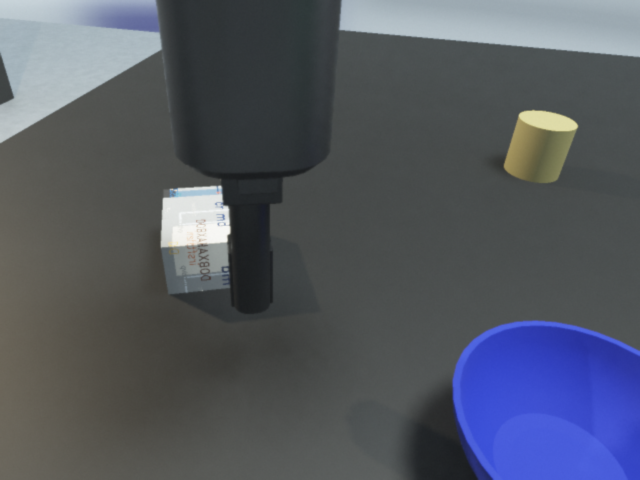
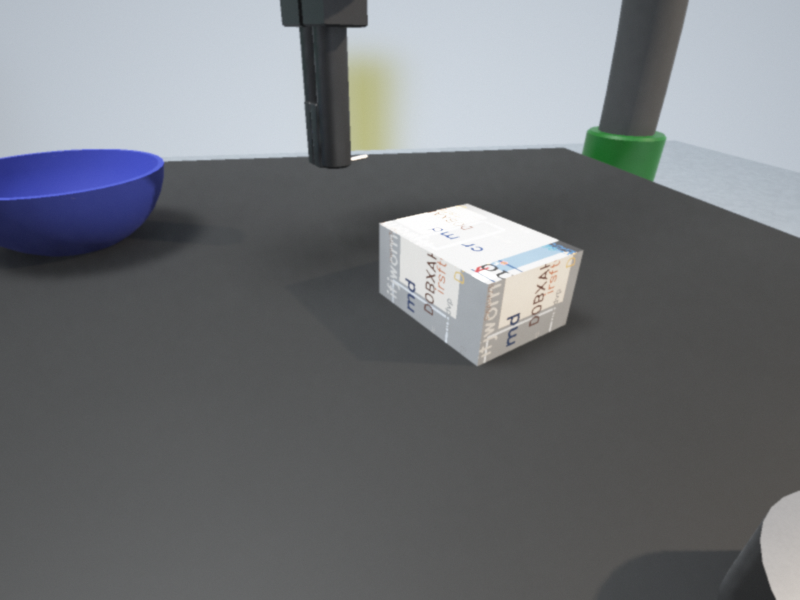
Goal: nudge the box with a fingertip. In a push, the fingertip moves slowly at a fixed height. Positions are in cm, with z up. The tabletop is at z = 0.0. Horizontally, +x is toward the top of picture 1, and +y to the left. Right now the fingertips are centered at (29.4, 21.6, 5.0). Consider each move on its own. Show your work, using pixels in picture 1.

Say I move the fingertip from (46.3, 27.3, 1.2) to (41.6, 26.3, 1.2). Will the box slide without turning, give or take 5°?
Center of mass: (207, 235)
Path: (207, 192) to (208, 223)
The line of the push goes through the center of mass.
That leaves almost no lever to turn it.
Answer: Yes.

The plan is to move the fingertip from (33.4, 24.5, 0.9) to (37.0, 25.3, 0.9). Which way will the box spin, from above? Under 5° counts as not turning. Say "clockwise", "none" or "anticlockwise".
Center of mass: (207, 235)
Path: (213, 301) to (210, 264)
The line of the push goes through the center of mass.
That leaves almost no lever to turn it.
Answer: none
